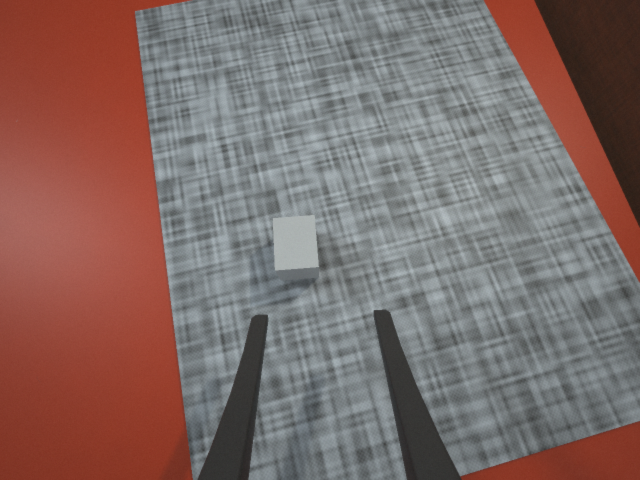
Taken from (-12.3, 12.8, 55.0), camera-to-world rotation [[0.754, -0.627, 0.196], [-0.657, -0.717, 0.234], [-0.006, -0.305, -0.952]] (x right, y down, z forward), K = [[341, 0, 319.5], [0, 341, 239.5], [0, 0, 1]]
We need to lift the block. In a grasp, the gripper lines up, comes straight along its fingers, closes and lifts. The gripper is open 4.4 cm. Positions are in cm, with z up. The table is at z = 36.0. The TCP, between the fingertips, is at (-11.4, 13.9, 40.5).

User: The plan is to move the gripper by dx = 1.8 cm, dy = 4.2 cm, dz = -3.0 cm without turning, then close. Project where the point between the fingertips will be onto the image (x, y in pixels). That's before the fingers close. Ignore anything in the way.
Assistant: (294, 239)

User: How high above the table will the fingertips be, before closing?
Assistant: 1.5 cm

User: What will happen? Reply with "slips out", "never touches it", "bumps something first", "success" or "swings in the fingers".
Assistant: success
